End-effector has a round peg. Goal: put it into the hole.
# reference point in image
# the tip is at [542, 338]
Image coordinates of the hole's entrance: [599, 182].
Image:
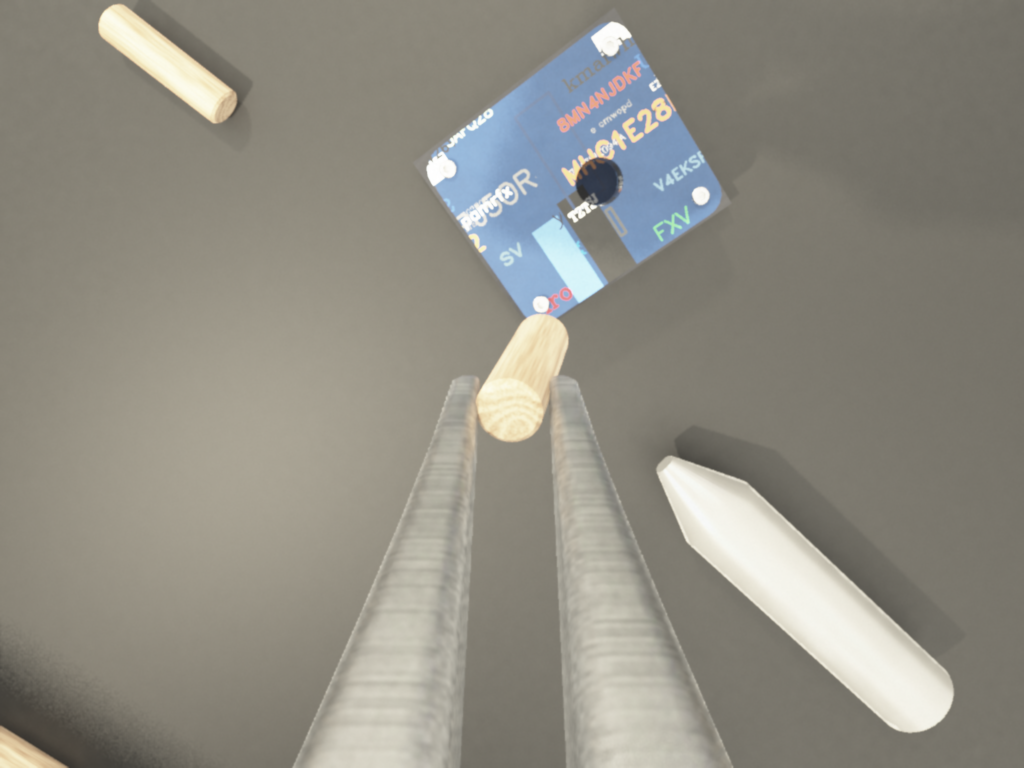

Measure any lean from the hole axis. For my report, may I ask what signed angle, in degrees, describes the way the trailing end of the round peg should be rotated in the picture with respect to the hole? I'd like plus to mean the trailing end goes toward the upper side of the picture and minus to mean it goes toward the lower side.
+5.5°
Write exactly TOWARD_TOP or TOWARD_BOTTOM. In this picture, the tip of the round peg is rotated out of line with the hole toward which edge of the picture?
TOWARD_TOP
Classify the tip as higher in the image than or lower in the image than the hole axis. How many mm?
31 mm lower
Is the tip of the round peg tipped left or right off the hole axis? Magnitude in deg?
7.4° right
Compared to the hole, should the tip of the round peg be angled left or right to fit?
Left.
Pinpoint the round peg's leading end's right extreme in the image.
[565, 339]
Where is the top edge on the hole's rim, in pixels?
[600, 156]
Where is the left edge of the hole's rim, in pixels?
[575, 182]
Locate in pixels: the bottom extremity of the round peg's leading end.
[542, 360]
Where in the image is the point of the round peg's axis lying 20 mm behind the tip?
[526, 373]
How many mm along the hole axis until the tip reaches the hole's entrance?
Can't tell exactly from nearly end-on: about 44 to 63 mm. A look from the side would settle it.
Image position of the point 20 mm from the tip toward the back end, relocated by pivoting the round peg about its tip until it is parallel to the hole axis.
[541, 363]
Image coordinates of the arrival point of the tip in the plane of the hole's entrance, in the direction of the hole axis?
[544, 301]
